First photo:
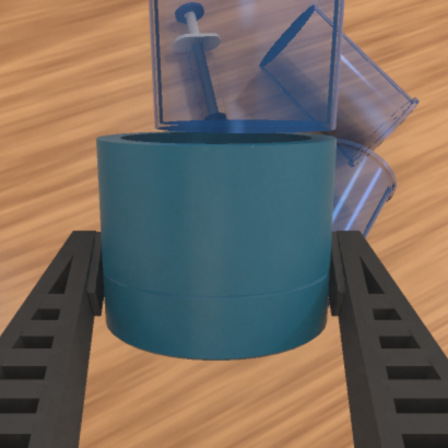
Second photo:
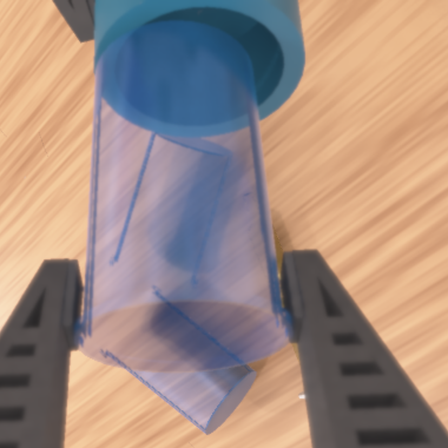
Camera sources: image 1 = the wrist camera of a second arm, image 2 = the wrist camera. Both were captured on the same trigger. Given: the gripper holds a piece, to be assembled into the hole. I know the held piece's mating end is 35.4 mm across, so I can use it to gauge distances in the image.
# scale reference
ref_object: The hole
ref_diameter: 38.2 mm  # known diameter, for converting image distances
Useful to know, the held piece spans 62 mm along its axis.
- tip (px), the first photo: (244,128)
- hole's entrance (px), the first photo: (216,136)
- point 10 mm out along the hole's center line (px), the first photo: (216,84)
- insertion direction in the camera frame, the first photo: [0.00, 0.96, 0.28]
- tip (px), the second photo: (174,81)
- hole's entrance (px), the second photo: (199,73)
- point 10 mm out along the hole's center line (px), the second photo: (201,109)
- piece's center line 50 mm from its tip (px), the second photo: (181,283)
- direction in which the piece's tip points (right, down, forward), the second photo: [-0.03, -0.92, 0.39]
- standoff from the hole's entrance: 1.8 mm
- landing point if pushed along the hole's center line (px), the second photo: (173,74)
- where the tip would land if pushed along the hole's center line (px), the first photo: (244,137)
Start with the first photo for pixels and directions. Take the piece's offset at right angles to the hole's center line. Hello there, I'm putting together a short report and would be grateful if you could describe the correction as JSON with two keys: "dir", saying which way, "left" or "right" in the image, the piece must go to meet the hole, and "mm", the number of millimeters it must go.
{"dir": "left", "mm": 5.6}
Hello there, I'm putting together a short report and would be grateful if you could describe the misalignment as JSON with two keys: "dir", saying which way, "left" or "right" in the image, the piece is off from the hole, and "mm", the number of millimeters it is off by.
{"dir": "right", "mm": 5.6}
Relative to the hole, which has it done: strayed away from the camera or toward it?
toward
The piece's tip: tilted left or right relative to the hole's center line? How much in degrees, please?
0°
